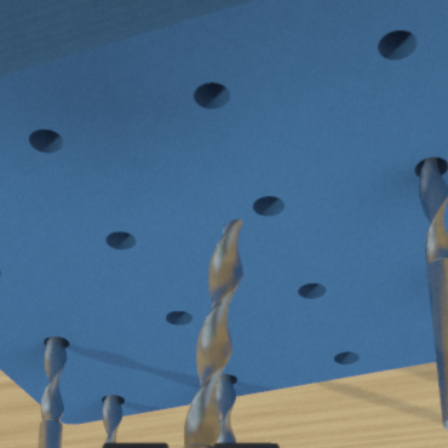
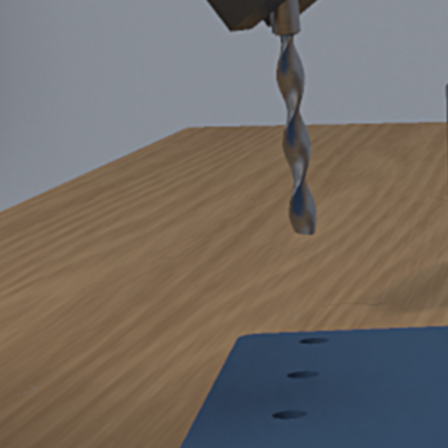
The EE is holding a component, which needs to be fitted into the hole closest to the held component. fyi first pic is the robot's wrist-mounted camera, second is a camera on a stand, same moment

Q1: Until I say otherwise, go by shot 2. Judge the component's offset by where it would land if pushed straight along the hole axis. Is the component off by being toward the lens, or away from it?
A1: Away from the lens, 2.5 mm.
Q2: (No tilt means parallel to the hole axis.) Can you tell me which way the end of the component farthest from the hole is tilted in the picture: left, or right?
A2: Left
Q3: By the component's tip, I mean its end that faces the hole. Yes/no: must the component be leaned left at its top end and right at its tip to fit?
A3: no
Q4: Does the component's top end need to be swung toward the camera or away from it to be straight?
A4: The top end needs to be swung away from the camera.
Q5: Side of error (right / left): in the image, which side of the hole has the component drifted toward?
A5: Right
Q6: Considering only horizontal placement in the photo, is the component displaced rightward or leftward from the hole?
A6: It's displaced rightward.
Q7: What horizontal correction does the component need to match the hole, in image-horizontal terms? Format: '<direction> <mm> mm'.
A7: left 1.0 mm
